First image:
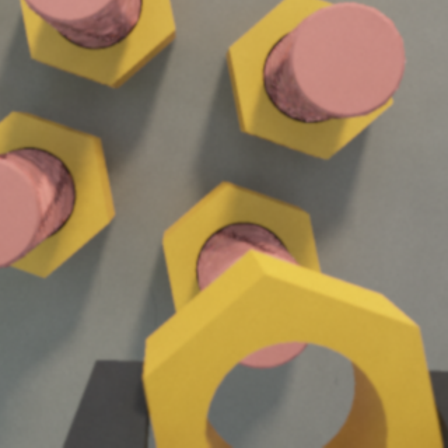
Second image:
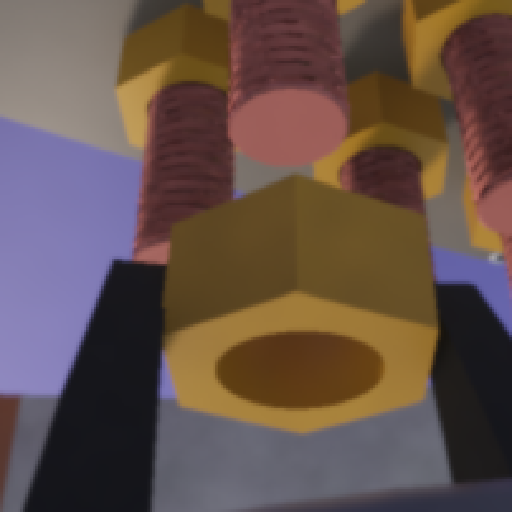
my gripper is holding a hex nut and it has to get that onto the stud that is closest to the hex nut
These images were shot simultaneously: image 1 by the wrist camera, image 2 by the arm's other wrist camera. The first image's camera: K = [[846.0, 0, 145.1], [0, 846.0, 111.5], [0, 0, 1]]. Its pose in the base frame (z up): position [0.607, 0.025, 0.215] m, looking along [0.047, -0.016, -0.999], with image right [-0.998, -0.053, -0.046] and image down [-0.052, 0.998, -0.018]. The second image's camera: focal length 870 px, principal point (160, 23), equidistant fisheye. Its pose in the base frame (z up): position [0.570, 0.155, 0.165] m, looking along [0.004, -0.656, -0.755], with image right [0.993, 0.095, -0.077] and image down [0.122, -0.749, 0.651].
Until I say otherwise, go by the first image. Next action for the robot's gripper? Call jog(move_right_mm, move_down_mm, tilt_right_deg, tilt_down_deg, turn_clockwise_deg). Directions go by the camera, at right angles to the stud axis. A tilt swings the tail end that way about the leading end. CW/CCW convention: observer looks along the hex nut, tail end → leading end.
jog(0.4, -3.8, -1, -1, 0)
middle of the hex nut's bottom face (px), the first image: (276, 384)
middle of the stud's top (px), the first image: (261, 311)
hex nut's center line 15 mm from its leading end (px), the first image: (293, 426)
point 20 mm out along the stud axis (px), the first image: (273, 342)
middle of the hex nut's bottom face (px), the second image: (300, 261)
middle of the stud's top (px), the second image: (288, 129)
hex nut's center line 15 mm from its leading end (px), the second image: (300, 359)
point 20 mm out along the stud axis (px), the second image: (292, 233)
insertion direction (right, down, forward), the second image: [0.08, -0.65, 0.75]
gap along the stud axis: 27.3 mm
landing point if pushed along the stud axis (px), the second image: (294, 113)
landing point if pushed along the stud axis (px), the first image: (258, 334)
